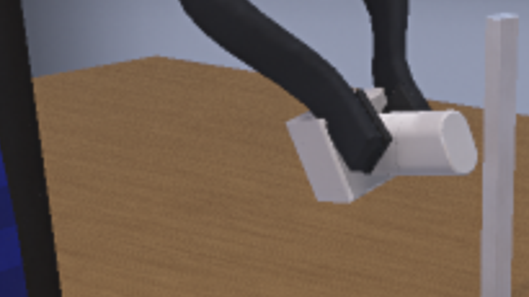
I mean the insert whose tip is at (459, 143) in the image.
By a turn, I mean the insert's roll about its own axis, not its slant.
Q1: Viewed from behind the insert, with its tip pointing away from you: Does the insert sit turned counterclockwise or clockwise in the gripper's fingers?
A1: clockwise

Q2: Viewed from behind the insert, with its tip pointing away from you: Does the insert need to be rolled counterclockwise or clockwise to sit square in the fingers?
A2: counterclockwise

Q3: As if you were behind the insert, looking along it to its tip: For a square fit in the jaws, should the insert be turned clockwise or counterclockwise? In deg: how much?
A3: 15.4° counterclockwise
